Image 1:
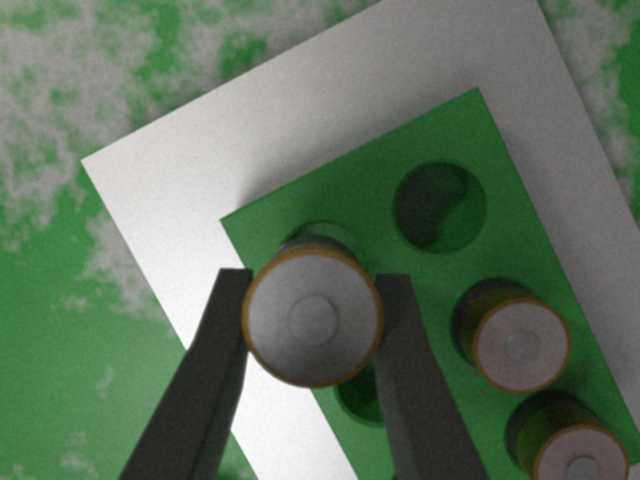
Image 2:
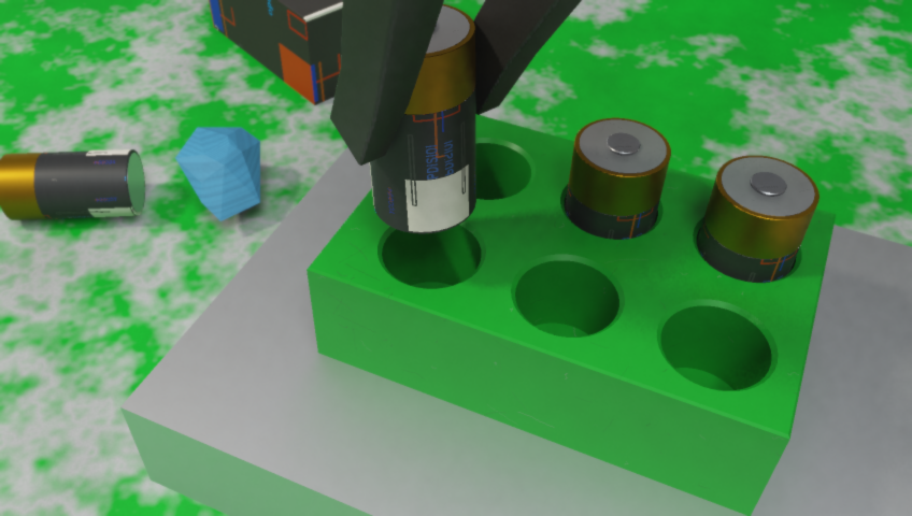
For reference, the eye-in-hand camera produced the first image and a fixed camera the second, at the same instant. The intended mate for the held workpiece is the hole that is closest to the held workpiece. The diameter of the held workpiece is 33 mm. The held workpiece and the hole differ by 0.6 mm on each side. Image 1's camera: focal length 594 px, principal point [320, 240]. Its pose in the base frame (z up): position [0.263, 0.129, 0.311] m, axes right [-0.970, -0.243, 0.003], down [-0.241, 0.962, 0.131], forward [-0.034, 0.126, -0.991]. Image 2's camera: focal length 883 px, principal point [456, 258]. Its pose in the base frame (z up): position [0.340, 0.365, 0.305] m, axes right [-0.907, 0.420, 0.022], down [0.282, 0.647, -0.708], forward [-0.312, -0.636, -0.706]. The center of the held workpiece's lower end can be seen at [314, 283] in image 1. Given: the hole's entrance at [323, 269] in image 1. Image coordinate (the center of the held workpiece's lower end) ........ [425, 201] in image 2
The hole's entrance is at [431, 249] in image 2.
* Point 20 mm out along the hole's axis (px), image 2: [431, 205]
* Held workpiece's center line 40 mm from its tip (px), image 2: [419, 93]
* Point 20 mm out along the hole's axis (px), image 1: [323, 280]

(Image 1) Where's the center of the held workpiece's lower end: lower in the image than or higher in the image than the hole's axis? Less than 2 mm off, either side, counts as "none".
none

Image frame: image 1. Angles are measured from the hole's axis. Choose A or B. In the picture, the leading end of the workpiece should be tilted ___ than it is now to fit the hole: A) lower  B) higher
B

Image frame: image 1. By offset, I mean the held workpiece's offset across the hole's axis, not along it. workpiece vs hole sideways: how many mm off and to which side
3.1 mm, left
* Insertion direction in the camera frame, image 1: [0.00, -0.13, 0.99]
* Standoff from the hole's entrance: 23.7 mm
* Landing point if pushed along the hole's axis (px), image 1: [314, 270]
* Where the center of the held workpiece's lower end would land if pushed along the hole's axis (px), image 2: [425, 253]

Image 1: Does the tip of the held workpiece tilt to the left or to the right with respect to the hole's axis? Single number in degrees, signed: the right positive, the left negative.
0
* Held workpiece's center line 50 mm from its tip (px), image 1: [313, 310]
